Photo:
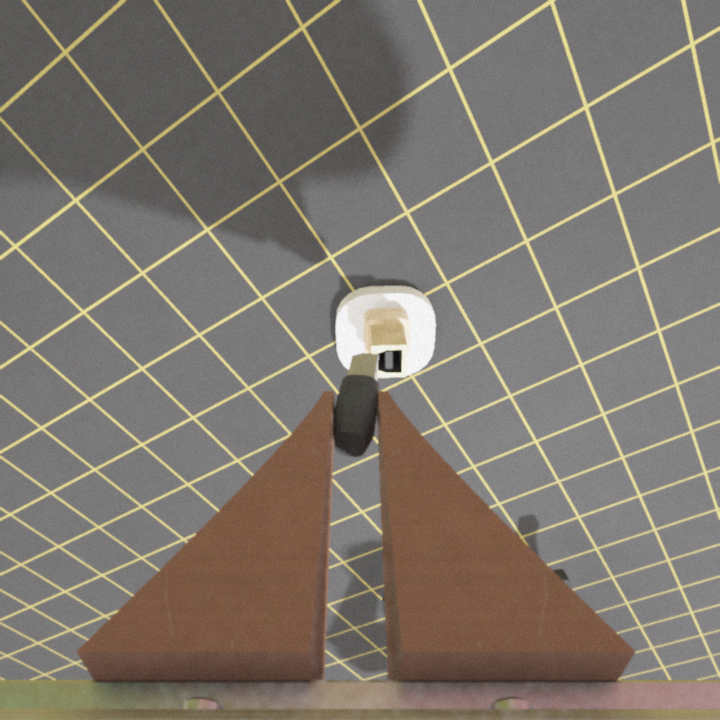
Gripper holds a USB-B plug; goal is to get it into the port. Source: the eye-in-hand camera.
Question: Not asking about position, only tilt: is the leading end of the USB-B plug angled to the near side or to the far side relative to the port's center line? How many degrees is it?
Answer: far side, 1 deg
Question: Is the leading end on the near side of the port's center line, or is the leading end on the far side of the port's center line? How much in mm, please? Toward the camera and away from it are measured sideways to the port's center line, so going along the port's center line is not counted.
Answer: near side, 9 mm
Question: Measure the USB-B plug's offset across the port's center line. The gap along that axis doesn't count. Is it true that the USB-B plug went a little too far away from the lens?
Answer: No
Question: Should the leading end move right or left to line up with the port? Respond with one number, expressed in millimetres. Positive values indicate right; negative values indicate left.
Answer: 7
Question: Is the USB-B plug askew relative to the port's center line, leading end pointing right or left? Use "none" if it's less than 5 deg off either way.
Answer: right
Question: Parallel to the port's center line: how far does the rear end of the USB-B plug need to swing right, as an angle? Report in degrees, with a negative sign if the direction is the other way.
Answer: 7
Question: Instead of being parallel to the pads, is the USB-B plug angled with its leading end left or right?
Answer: right
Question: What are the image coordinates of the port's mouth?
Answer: [389, 361]
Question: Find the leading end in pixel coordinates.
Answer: [365, 364]
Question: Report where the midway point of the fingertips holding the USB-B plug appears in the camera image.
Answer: [355, 402]
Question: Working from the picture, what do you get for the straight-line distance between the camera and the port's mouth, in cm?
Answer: 15.1 cm
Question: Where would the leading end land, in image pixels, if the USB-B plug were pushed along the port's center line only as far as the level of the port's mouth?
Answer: [364, 339]
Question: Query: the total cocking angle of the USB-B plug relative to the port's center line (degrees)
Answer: 7 deg
